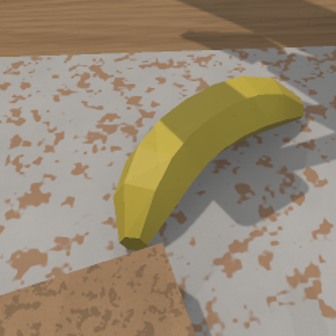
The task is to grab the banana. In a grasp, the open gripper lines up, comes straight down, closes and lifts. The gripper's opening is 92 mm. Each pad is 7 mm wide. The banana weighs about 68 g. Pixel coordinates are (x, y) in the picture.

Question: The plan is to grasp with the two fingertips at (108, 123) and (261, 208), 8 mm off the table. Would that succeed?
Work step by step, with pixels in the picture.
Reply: Way in: clear.
The fingers overlap it by 22 mm from their tips.
Width at the pads: 34 mm
Once gripped, the pads press on it head-on.
Weight: about 68 g
Center of mass: (204, 137), 17 mm horizontally from the middle of where it's gripped
The pads can hold that.
Answer: Yes.
